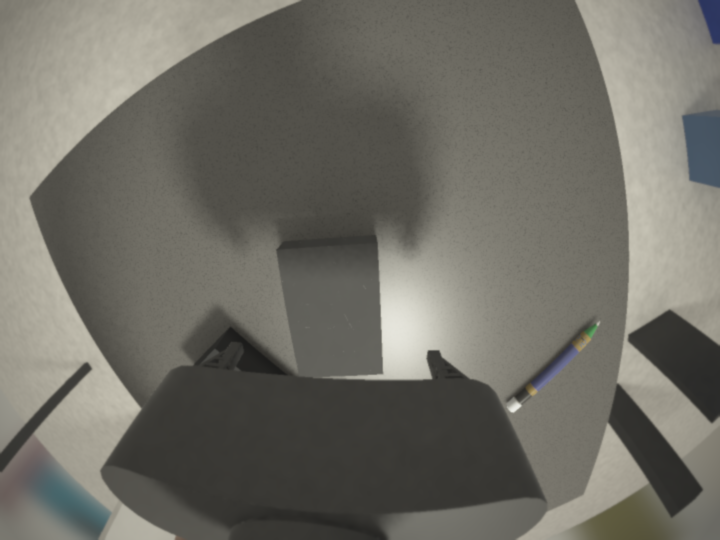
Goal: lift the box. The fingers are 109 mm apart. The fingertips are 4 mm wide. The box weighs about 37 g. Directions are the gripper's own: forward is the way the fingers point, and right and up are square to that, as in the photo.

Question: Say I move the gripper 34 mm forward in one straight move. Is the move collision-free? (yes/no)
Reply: yes

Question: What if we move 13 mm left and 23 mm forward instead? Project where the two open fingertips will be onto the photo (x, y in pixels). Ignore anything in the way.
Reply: (235, 326) and (400, 333)

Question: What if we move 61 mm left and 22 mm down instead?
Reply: (169, 364) and (323, 381)

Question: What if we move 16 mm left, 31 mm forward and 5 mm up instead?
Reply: (235, 314) and (395, 320)
